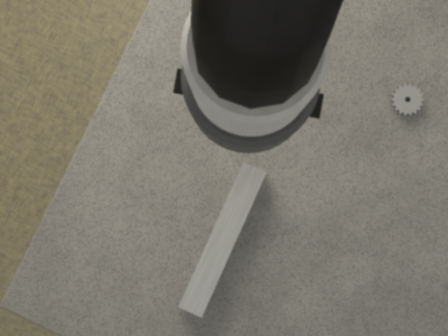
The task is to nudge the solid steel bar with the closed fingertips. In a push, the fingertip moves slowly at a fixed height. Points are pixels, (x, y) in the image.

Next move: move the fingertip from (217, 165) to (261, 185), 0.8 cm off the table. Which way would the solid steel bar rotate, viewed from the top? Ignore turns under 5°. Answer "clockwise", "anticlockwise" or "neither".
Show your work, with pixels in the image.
In the image, it goes mostly right.
The center of mass is at (222, 238).
The push's line passes above the center of mass.
Pushing right, above the center of mass, turns it clockwise.
Answer: clockwise
